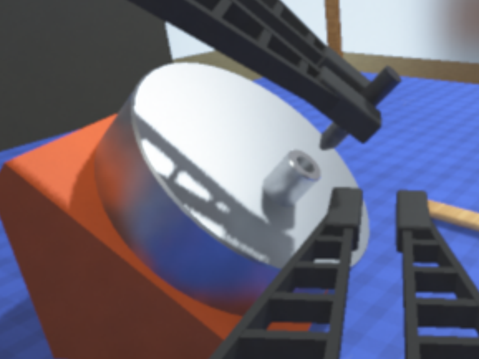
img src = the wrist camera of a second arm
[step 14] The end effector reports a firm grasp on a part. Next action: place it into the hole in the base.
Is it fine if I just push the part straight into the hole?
Yes. It's lined up and straight, so slide it straight in.
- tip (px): (321, 148)
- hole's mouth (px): (305, 164)
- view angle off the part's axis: 63°
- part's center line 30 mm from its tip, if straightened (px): (389, 78)
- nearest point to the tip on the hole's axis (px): (321, 148)
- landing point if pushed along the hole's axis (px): (305, 164)
